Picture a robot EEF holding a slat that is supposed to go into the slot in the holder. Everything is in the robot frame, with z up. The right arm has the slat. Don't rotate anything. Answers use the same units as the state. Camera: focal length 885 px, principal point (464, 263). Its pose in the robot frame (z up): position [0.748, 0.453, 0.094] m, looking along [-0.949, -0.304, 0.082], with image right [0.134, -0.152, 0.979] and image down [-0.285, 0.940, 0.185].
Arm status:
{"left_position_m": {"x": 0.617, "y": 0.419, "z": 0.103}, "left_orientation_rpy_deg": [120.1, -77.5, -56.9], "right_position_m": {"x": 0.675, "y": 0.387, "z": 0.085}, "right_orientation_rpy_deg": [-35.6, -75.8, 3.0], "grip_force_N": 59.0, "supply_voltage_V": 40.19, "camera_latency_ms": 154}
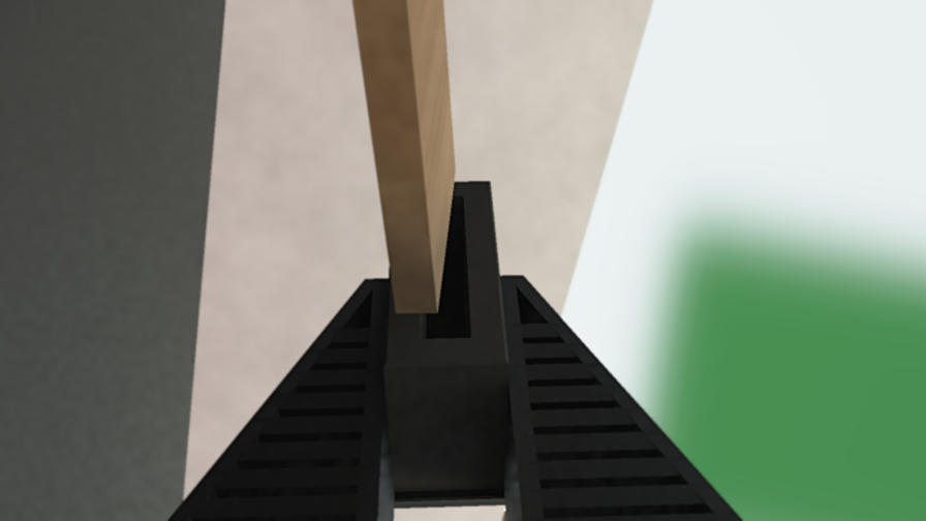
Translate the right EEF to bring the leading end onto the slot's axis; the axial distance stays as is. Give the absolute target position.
{"x": 0.674, "y": 0.384, "z": 0.087}
